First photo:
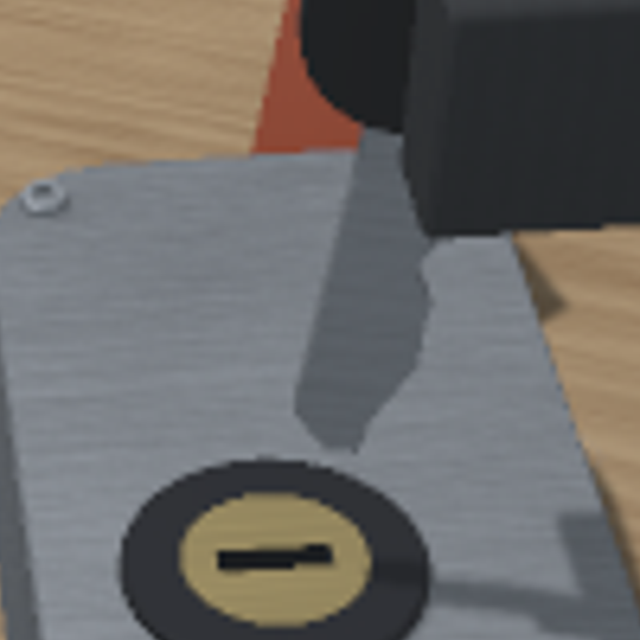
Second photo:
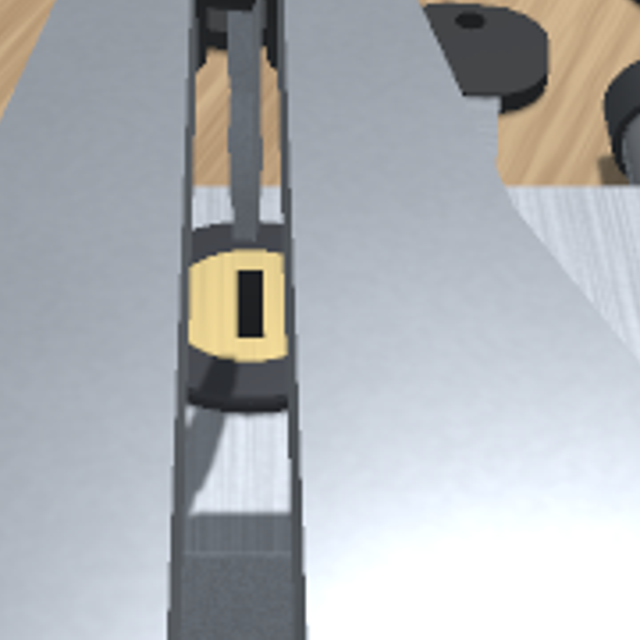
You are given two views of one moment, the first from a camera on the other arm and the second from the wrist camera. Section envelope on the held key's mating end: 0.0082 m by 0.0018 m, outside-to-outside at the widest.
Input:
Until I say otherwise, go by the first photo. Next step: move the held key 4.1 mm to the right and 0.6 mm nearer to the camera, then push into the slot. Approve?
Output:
Not yet. That move goes the wrong way. Swing the held key's back end 7.7° to the left, pivoting on its leading end. Turn it 6.6° anticlockwise, as seen from its back end. Shift the held key 4.1 mm to the left and 0.6 mm nearer to the camera. Then push it straight in.

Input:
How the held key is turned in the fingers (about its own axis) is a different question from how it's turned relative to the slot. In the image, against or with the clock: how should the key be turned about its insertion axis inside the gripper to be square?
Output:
against the clock

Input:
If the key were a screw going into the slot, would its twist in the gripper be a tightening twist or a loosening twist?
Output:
It would be a tightening twist of 6.6 degrees.

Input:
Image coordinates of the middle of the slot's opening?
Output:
(275, 558)

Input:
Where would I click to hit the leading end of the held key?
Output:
(340, 443)

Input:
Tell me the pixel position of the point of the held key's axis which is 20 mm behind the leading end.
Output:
(402, 222)

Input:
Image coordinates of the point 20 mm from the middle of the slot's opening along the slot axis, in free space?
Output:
(291, 352)

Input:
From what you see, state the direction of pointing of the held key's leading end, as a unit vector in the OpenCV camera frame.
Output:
[-0.12, 0.70, 0.70]

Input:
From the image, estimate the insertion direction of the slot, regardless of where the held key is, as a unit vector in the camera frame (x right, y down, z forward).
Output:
[0.02, 0.70, 0.71]

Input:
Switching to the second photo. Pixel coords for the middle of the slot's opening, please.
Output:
(249, 304)

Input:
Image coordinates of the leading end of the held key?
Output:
(246, 229)

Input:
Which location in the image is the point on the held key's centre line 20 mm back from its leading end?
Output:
(243, 45)

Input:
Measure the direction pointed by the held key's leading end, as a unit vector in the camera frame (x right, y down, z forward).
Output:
[0.01, 0.82, 0.58]

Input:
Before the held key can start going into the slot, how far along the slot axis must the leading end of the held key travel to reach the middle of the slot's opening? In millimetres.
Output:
11.4 mm

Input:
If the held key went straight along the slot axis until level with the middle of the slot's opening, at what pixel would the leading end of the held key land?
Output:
(246, 336)

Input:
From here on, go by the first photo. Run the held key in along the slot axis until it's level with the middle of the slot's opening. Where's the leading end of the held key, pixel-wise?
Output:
(329, 558)
